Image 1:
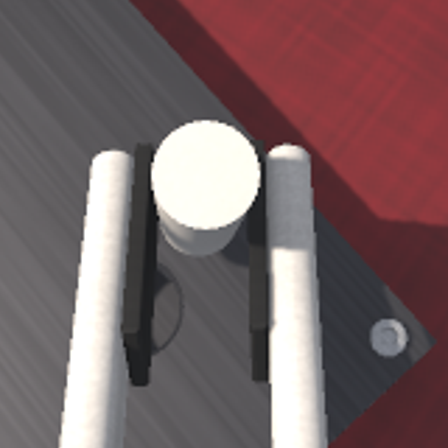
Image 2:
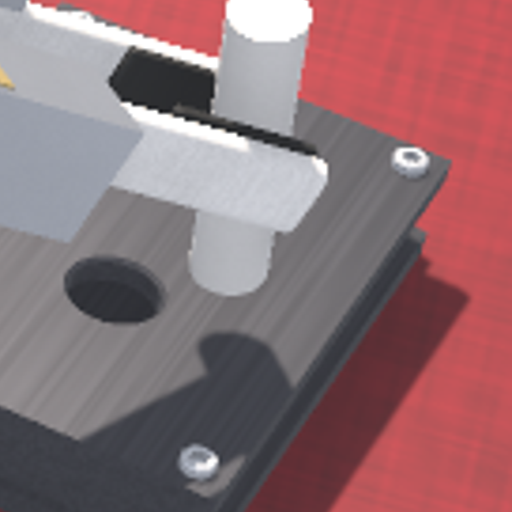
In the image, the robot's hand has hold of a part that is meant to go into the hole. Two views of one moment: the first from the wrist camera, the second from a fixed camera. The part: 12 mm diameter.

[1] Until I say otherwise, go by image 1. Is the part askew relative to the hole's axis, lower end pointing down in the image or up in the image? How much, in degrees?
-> Up, 9°
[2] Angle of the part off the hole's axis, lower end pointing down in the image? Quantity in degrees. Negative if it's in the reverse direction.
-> -9
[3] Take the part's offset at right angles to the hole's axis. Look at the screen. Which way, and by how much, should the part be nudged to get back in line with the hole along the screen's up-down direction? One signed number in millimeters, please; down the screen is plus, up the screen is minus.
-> +11.9 mm
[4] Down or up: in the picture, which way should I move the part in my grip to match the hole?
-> down
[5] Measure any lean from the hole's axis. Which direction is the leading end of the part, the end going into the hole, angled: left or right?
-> left
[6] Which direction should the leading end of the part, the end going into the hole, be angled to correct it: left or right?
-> right
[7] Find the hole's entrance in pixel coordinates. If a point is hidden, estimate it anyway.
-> (131, 307)
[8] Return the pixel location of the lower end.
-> (199, 216)
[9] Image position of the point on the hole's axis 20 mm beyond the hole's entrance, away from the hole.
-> (119, 283)
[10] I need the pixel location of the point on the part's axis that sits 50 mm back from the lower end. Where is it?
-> (205, 176)
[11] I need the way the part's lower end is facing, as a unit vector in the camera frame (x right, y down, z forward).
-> [-0.08, 0.24, 0.97]
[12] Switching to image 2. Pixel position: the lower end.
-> (228, 266)
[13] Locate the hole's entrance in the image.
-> (115, 290)
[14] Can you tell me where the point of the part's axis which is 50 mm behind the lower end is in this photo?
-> (267, 22)
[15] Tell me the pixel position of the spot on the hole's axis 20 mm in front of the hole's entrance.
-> (141, 189)
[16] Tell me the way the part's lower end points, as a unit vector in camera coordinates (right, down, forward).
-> [0.05, 0.59, 0.80]
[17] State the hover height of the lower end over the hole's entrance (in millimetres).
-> 11.4 mm
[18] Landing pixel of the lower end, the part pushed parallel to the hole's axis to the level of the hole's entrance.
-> (212, 323)
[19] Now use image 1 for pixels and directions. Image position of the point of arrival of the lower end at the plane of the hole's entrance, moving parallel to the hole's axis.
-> (201, 233)
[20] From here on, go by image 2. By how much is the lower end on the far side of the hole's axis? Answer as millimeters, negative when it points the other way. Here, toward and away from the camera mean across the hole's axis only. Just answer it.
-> -2.0
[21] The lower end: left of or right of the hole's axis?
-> Right
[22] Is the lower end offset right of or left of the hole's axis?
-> Right
